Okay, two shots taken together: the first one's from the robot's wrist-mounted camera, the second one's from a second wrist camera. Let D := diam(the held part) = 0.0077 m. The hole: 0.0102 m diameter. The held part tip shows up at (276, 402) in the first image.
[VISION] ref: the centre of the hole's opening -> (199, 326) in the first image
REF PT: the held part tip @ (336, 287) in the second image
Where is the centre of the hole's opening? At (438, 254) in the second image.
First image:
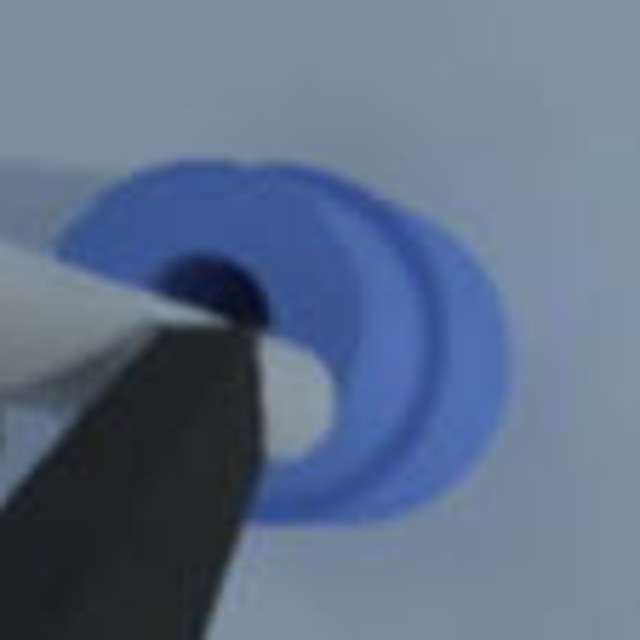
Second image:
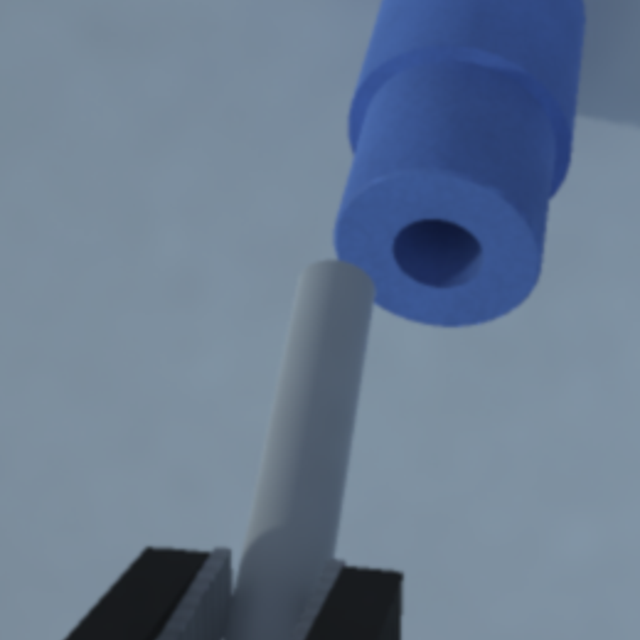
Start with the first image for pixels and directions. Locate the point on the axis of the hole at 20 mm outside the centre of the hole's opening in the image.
(118, 306)

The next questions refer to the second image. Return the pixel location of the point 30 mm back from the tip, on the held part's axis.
(293, 526)

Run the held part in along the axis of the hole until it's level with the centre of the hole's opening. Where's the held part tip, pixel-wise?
(358, 207)

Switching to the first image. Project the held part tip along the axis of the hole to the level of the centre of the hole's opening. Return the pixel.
(320, 409)

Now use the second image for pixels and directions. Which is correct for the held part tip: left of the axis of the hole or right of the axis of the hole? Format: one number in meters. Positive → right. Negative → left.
-0.0095

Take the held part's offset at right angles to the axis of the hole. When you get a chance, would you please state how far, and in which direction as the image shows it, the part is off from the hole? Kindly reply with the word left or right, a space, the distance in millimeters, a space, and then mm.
left 9.5 mm

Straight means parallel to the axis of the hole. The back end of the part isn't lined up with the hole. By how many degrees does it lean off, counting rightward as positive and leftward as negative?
+3.3°

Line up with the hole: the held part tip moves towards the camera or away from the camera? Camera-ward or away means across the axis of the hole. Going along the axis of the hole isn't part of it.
Away

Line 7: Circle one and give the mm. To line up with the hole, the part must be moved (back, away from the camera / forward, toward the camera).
Back, away from the camera, 3.8 mm

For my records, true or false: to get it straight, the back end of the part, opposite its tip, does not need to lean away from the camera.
True

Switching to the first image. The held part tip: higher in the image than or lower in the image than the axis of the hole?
Lower

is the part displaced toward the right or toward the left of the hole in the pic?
toward the right

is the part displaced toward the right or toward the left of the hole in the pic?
toward the right
